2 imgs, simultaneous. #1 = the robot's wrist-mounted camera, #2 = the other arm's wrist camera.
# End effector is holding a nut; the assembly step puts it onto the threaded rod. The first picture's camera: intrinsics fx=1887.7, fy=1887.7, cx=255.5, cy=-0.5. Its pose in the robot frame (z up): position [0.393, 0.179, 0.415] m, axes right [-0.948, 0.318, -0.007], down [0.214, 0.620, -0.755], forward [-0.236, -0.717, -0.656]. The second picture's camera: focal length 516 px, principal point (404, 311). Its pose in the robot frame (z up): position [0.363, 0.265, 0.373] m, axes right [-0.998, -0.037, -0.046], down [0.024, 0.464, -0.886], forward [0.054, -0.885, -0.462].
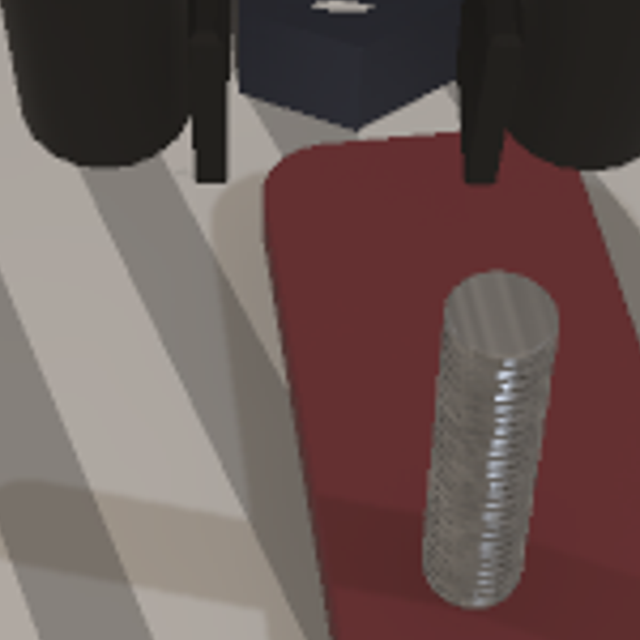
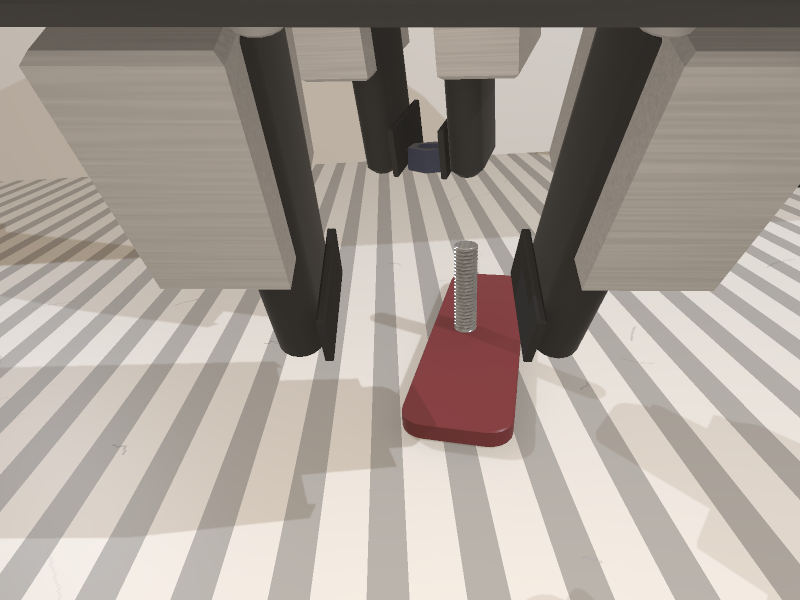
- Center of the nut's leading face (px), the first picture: (339, 48)
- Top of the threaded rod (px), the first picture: (502, 312)
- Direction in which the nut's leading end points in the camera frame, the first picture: [-0.01, 0.75, 0.66]
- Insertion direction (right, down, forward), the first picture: [0.01, 0.75, 0.66]
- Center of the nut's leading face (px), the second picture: (431, 168)
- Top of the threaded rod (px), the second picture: (466, 244)
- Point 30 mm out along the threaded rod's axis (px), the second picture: (467, 150)
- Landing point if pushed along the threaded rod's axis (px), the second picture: (432, 241)
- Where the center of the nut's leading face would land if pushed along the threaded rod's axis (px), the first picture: (331, 307)
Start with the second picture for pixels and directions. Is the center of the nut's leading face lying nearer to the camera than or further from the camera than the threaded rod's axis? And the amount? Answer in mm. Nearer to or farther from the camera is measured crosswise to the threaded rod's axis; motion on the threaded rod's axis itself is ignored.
3.8 mm further
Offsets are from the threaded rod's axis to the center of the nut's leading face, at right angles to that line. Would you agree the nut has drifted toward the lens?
No
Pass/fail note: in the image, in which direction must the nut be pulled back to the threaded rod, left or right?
Right
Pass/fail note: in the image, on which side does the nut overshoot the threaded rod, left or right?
Left
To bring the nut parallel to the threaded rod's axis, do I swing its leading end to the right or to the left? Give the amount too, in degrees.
1° right
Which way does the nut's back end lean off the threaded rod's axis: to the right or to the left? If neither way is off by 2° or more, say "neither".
neither
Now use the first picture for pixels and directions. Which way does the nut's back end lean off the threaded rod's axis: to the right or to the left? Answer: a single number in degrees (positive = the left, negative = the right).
-1
